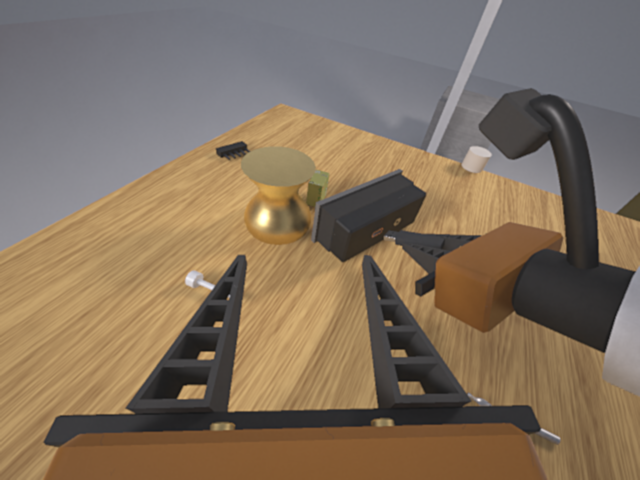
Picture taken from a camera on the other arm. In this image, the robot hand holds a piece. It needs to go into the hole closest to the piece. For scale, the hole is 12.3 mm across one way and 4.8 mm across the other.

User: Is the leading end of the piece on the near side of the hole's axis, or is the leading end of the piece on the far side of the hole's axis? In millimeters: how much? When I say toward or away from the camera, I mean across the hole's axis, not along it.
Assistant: Unclear from this view: probably between 1.0 mm to the near side and 10.0 mm to the far side. A closer look or another angle would help.
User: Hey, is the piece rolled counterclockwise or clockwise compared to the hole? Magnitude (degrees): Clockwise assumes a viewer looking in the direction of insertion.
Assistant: Can't tell exactly from this view: probably between 14.0° clockwise and 23.0° counterclockwise. I'd look again from closer, or from another side.
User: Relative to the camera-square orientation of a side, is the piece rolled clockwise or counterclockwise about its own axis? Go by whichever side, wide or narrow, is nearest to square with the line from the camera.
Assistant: counterclockwise
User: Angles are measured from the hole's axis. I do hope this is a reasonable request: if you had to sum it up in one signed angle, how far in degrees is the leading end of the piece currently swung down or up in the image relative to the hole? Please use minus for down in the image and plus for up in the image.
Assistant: -27.2°
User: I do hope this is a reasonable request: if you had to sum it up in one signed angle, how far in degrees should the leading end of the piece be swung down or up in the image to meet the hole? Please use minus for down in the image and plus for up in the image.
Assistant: +27.2°
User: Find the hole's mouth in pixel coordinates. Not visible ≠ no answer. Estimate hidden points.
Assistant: (377, 232)
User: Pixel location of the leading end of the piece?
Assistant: (386, 235)
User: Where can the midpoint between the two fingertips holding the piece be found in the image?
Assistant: (413, 240)
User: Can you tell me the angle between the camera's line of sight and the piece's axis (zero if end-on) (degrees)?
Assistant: 68.2°
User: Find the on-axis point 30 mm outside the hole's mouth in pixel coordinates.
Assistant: (400, 251)
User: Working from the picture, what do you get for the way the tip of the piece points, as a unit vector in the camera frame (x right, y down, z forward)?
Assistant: [-0.81, -0.18, 0.56]
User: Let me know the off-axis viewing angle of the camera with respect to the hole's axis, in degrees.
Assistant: 67.5°
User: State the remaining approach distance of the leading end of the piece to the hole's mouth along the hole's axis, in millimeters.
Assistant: 7.9 mm
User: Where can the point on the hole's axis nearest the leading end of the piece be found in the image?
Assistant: (383, 237)
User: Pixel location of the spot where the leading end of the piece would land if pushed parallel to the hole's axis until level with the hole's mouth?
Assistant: (380, 230)
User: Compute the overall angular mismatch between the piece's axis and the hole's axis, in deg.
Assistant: 27.5°
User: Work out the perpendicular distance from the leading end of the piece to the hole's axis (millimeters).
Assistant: 4.3 mm
